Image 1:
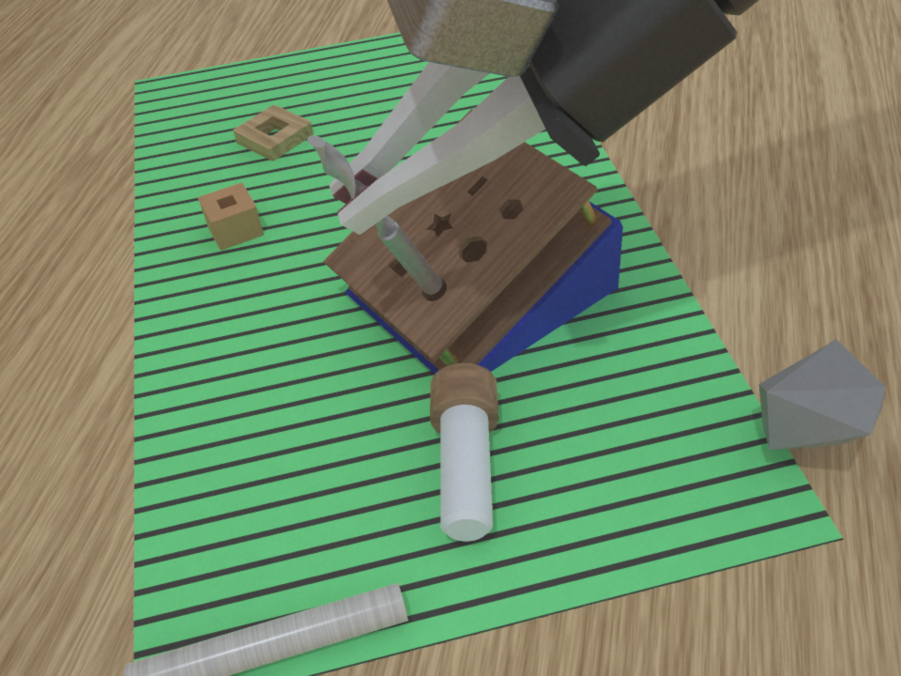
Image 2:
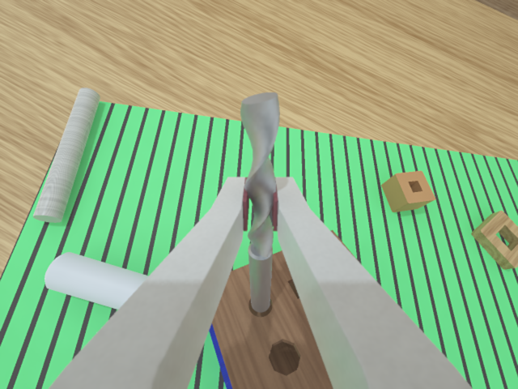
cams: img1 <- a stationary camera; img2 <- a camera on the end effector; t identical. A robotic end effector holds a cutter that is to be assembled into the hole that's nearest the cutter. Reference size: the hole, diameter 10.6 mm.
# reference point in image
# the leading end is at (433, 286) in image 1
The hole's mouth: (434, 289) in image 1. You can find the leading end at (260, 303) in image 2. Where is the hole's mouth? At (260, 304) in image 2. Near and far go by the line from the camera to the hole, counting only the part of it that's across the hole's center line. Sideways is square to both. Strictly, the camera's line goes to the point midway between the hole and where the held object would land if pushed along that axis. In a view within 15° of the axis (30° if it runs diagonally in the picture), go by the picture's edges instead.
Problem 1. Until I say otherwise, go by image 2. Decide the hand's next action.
It's lined up and straight, so slide it straight in.
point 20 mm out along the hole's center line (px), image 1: (413, 263)
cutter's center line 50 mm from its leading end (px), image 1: (377, 216)
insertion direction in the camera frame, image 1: [0.37, 0.44, 0.82]
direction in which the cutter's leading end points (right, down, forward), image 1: [0.37, 0.43, 0.82]
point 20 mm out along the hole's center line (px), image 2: (260, 282)
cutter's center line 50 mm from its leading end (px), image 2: (260, 232)
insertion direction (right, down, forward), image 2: [0.00, 0.73, 0.68]
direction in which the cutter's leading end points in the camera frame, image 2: [0.00, 0.73, 0.68]
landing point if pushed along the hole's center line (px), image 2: (260, 305)
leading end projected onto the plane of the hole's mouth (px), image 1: (435, 288)
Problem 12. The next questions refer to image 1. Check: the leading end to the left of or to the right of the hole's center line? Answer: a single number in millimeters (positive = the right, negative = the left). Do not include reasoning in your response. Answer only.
0.4
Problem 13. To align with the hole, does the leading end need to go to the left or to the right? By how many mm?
left, 0.4 mm
